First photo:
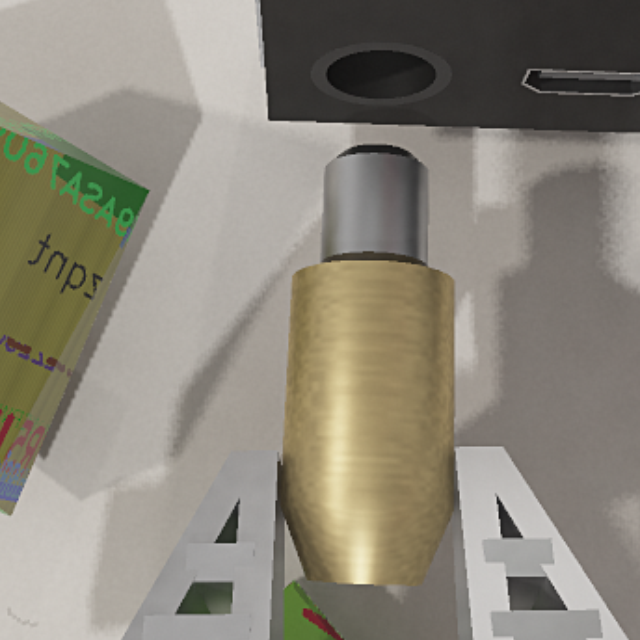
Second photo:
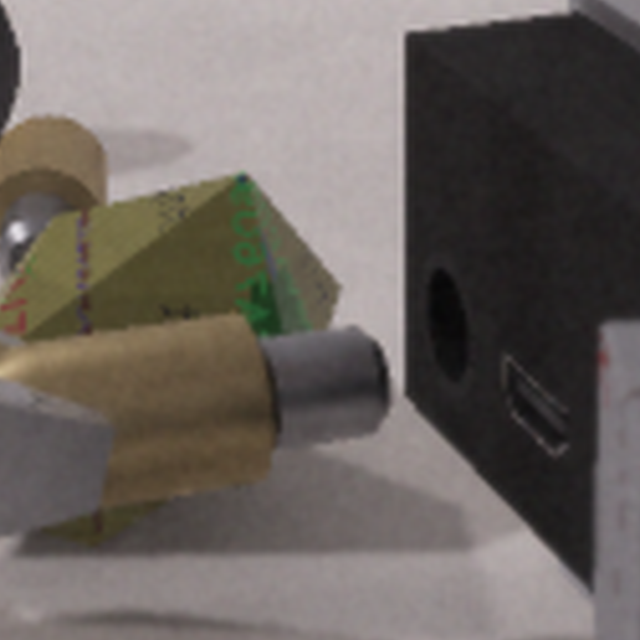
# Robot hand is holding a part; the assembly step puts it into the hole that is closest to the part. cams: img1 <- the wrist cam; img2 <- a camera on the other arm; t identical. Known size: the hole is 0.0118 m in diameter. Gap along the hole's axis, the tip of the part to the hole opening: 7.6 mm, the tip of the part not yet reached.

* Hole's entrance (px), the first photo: x=381, y=75
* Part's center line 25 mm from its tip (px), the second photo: x=142, y=414
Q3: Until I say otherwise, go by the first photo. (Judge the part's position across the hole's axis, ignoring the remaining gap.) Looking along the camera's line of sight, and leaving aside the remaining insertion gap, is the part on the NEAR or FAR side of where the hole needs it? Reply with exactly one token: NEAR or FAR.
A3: FAR
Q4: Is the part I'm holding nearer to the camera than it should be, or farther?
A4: It's farther than it should be.
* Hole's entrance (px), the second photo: x=447, y=325
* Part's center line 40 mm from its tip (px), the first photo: x=365, y=540
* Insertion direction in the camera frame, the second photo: [0.95, -0.15, 0.27]
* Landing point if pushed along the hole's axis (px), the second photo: x=447, y=367
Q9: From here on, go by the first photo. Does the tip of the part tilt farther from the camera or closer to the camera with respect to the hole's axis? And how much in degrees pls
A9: 0 degrees
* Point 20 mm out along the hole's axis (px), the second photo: x=261, y=353
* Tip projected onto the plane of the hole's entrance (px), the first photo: x=377, y=94
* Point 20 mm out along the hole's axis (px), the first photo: x=379, y=255
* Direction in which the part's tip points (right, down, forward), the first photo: [0.04, -0.96, 0.29]
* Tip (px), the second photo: x=378, y=378
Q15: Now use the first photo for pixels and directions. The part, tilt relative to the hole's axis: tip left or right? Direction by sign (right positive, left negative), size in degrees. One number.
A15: 1
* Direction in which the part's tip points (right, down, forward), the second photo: [0.96, -0.15, 0.25]
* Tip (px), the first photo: x=377, y=157
